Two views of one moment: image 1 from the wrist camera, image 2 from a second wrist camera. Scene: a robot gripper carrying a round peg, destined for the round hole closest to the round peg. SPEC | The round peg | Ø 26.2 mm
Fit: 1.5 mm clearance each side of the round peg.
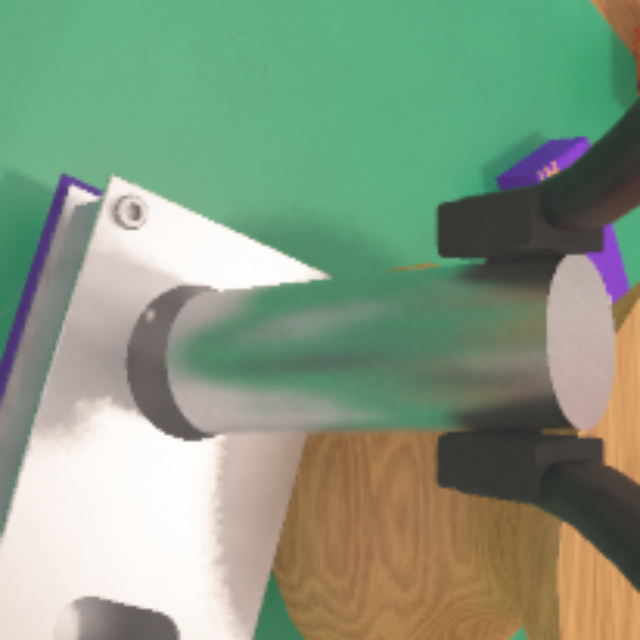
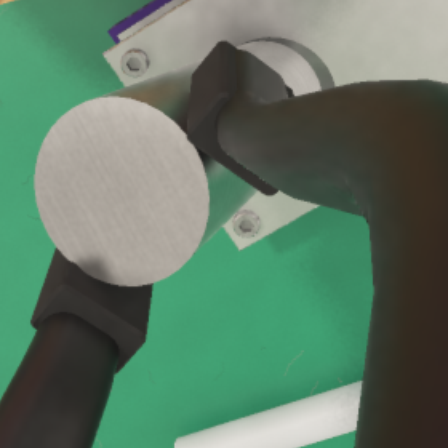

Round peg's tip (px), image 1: (216, 362)
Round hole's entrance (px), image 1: (196, 362)
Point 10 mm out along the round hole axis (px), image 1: (225, 363)
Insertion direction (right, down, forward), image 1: [-0.59, 0.00, 0.80]
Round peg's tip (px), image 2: (264, 100)
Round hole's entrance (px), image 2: (271, 100)
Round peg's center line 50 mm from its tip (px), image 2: (178, 154)
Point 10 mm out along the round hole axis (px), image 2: (270, 115)
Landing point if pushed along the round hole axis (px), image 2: (264, 94)
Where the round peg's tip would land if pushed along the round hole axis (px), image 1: (205, 362)

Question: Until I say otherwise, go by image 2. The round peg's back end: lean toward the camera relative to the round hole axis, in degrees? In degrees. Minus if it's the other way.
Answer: +7

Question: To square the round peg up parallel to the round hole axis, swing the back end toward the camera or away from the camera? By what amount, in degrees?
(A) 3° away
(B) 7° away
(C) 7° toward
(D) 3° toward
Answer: B

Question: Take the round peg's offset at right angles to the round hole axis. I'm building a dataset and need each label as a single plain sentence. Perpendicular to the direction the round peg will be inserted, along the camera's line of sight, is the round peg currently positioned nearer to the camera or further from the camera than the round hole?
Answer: It is positioned nearer to the camera.

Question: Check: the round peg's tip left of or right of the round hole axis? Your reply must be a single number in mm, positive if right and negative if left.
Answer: -2

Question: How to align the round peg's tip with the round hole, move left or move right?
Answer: Right

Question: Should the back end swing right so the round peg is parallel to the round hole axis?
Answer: Yes

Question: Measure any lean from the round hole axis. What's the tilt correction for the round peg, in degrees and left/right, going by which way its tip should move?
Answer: 15° left
